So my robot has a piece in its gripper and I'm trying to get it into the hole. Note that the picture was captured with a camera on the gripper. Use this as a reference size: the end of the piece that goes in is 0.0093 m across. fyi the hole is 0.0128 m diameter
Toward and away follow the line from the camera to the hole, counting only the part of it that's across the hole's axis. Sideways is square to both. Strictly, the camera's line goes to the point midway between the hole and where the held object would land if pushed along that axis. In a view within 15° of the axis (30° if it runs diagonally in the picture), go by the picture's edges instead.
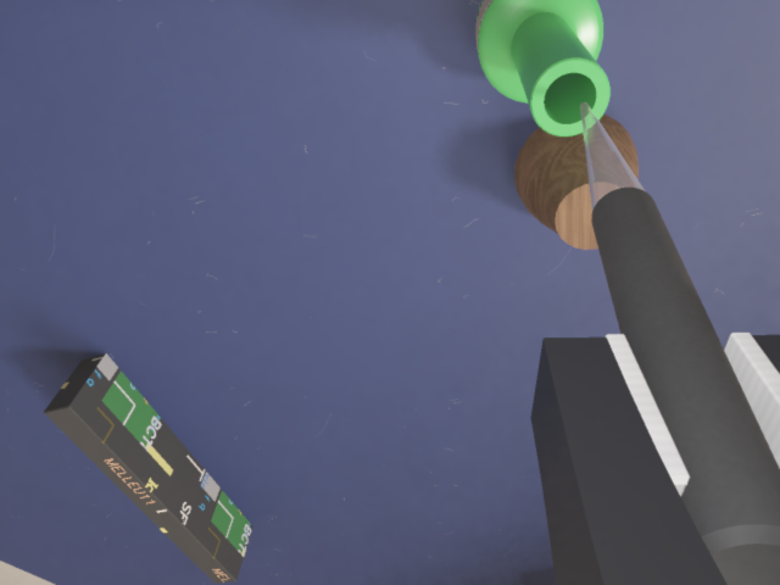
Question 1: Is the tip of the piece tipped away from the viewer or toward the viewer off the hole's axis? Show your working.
If it were straight, the piece would be seen about 22° from end-on
It's seen about 20° from end-on
Its tail end leans 22 - 20 = 2° toward the viewer, so its tip points away from the viewer
So: Away
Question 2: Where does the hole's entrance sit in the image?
(570, 99)
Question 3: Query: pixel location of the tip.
(584, 106)
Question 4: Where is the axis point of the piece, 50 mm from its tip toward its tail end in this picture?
(618, 201)
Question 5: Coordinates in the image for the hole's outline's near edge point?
(558, 77)
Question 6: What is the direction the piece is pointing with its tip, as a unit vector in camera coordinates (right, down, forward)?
[0.13, -0.59, 0.80]
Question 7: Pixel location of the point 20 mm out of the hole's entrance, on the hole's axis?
(585, 127)
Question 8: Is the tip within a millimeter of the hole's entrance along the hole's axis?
No
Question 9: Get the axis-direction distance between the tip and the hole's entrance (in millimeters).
7.0 mm
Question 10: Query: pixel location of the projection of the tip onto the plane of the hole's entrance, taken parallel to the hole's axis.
(578, 97)
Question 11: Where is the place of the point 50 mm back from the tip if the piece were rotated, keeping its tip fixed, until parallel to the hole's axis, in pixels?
(638, 202)
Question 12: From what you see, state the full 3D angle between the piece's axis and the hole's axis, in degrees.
4°
